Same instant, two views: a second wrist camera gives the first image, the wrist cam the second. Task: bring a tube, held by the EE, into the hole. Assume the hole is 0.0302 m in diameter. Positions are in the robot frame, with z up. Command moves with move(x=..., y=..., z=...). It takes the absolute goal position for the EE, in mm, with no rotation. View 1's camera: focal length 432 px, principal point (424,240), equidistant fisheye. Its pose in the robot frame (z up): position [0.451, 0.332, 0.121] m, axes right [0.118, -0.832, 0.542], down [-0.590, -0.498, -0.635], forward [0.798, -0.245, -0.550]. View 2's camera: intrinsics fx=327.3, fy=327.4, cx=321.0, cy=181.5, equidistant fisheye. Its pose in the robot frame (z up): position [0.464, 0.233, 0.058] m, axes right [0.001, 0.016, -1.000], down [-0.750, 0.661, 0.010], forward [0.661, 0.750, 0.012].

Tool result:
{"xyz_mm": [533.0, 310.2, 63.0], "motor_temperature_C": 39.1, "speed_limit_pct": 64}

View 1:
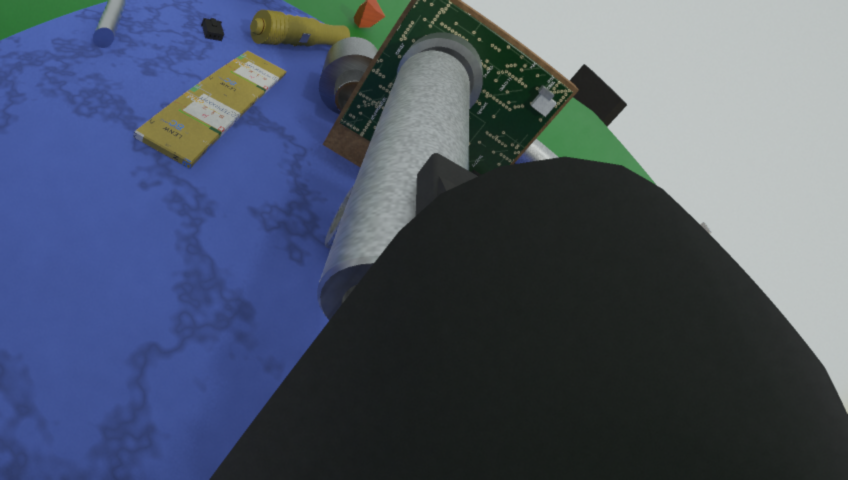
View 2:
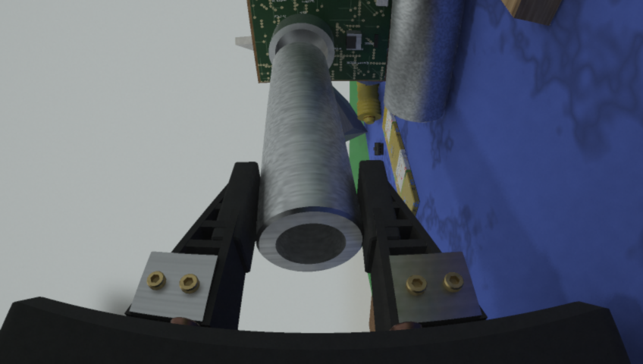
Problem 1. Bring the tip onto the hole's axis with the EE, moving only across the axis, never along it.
move(x=533.0, y=308.2, z=62.6)
